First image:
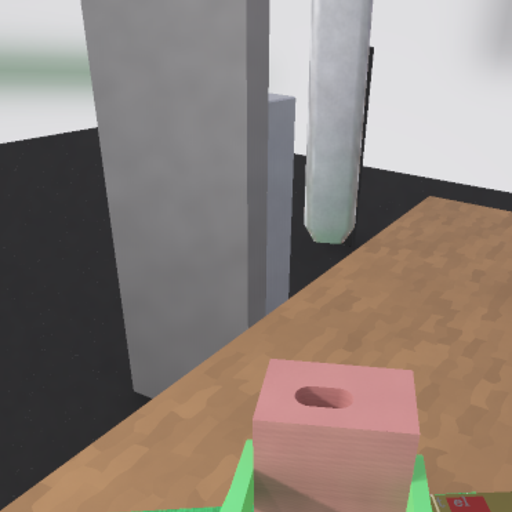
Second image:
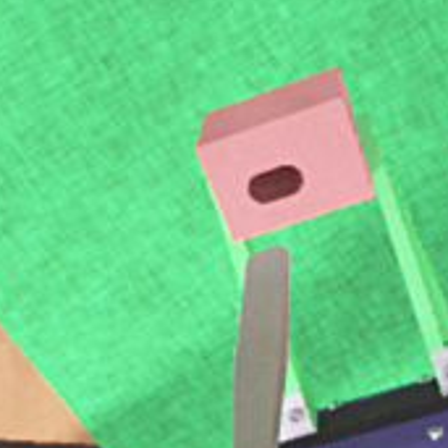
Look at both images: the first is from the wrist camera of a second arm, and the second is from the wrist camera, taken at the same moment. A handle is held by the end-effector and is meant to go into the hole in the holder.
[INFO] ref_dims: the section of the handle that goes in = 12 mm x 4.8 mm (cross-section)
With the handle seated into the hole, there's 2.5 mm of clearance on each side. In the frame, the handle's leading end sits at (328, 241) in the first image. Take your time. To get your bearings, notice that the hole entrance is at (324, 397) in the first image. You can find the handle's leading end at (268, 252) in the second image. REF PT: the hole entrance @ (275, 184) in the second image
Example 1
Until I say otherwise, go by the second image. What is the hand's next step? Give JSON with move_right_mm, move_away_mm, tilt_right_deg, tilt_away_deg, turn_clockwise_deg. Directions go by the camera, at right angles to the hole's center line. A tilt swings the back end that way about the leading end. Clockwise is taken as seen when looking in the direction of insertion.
{"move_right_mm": 0.8, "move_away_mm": -1.5, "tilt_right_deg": 0, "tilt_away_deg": 0, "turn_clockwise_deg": 0}
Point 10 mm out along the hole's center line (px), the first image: (326, 367)
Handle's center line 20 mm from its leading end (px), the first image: (333, 154)
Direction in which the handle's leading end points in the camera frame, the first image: [-0.05, 0.85, 0.53]
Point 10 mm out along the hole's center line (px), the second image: (274, 196)
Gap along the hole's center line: 46.9 mm
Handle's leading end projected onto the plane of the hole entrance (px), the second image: (272, 189)
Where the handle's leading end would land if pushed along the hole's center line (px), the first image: (319, 398)
